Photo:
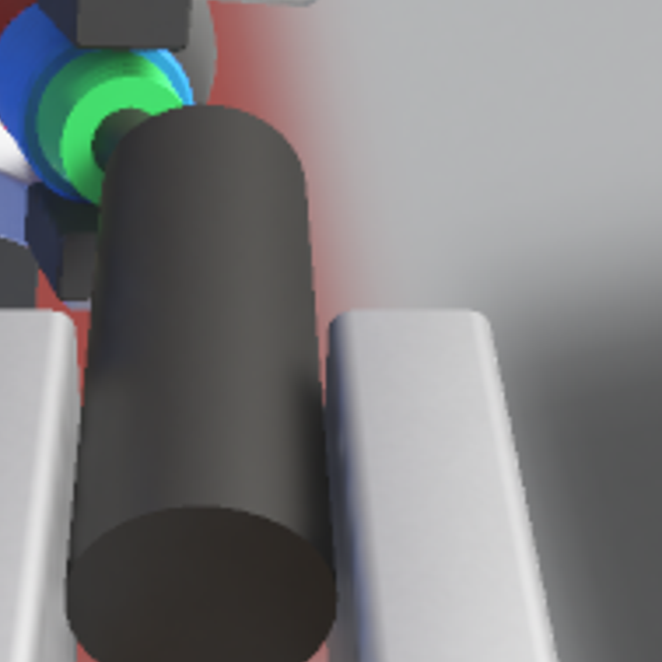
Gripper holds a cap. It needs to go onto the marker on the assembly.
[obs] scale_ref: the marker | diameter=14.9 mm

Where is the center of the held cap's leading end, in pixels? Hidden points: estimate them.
[204, 191]

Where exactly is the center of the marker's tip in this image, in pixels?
[142, 161]

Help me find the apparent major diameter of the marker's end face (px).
47 px

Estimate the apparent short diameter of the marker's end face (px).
44 px

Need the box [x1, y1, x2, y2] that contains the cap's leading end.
[102, 102, 306, 275]

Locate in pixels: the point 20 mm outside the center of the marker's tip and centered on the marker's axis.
[198, 227]

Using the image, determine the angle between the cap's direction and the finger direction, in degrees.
0 degrees

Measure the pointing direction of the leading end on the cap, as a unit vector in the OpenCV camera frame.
[0.00, -0.63, 0.77]

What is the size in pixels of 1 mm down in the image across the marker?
10.1

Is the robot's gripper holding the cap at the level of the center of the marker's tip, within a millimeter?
no

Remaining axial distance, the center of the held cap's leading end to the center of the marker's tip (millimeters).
14.6 mm

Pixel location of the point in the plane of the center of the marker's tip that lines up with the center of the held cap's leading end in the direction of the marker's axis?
[162, 146]

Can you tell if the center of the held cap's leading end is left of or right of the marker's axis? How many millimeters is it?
right, 2.0 mm

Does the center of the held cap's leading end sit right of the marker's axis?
yes

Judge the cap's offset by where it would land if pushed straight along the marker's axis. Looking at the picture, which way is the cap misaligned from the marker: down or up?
Up

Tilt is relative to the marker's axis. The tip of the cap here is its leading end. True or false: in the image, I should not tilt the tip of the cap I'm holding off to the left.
False

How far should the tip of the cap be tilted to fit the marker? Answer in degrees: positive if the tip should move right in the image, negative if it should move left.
-15°

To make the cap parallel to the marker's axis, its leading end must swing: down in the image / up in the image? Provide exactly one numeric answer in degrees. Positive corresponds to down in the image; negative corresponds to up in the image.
15

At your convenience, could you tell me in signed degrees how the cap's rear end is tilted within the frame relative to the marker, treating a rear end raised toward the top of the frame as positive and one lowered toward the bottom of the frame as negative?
-15°

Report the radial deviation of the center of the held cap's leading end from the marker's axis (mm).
2.4 mm
